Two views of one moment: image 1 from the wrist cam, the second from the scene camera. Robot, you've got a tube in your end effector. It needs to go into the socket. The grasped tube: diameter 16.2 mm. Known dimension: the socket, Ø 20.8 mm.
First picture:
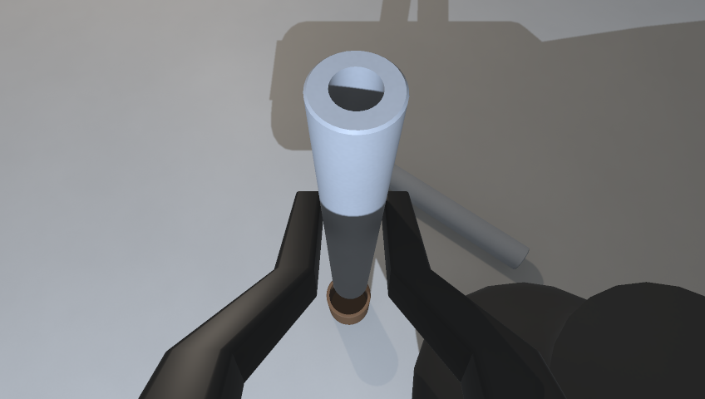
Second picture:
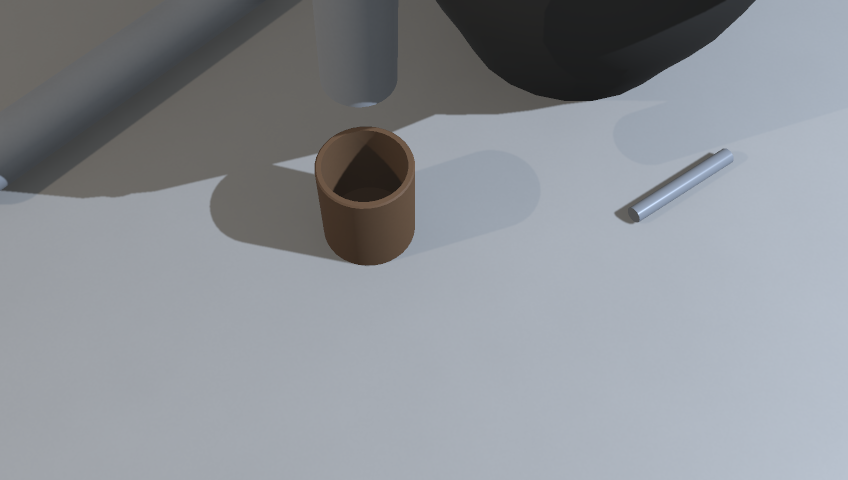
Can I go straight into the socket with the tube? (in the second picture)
Yes. It's lined up and straight, so push it straight in.
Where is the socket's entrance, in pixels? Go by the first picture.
[348, 294]
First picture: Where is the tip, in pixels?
[350, 281]
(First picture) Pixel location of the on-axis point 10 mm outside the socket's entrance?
[348, 290]
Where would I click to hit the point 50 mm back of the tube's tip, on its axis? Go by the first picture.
[351, 250]
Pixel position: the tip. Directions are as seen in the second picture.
[358, 77]
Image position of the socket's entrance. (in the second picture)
[364, 165]
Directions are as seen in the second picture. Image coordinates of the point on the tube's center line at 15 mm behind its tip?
[356, 25]
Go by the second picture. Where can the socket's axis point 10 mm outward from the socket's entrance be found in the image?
[362, 139]
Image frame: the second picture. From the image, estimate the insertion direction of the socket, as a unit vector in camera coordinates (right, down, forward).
[-0.01, 0.51, 0.86]
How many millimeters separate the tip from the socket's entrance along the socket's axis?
30.2 mm
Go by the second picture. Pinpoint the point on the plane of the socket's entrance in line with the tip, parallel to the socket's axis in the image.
[365, 161]
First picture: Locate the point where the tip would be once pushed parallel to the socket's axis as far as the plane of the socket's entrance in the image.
[350, 294]
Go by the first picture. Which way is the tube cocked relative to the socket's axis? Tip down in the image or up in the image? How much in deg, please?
up, 1°
